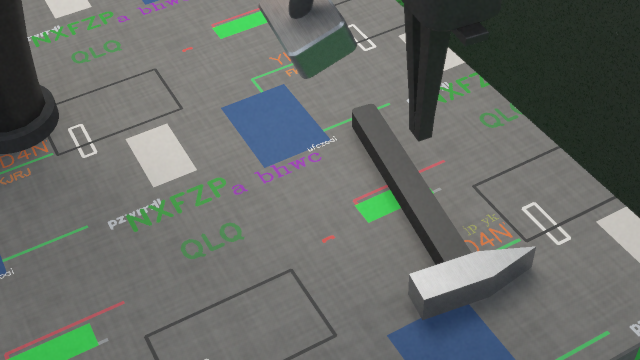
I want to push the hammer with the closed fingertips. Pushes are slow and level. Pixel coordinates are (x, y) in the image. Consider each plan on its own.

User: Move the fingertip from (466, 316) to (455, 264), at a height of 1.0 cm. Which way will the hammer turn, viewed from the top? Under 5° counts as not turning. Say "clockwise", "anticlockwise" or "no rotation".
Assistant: no rotation

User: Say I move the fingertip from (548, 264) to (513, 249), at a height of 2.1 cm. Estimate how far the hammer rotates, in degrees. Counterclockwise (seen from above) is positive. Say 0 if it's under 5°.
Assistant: 17

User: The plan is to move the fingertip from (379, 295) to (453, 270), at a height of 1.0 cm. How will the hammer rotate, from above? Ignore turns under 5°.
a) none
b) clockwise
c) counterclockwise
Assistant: a

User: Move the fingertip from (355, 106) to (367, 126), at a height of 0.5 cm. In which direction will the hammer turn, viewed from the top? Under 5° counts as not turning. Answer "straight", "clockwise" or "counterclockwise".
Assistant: straight

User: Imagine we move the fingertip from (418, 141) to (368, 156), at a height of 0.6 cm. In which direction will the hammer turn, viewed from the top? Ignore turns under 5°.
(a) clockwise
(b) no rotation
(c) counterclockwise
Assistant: c

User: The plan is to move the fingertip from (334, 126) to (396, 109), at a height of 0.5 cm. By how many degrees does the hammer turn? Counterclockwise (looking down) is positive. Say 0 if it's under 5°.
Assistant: -15

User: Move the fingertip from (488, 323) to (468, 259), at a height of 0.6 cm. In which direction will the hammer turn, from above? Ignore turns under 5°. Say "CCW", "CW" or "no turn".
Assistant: CCW

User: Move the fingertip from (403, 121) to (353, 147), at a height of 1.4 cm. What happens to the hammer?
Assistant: It slides, and turns counterclockwise by about 15° (seen from above).

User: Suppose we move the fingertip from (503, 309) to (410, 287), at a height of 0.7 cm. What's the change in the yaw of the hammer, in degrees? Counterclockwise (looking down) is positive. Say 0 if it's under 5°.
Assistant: -22

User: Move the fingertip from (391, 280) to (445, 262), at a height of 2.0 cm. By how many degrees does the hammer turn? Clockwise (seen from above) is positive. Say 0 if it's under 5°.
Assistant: 0

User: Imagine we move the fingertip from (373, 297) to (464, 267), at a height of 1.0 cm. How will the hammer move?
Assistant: It slides along with almost no turn.

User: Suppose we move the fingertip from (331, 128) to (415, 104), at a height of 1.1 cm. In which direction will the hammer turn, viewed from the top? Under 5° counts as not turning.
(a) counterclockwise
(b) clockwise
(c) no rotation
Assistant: b

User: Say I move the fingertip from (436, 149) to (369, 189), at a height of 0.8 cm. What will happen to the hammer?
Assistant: It slides, and turns counterclockwise by about 25° (seen from above).

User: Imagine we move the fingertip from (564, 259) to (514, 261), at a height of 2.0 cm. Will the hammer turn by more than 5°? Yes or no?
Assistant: Yes
